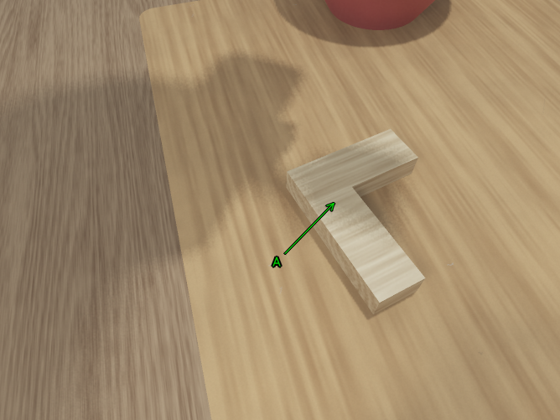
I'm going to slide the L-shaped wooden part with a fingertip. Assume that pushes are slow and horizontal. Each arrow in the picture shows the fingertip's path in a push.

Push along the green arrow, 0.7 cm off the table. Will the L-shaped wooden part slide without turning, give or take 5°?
No
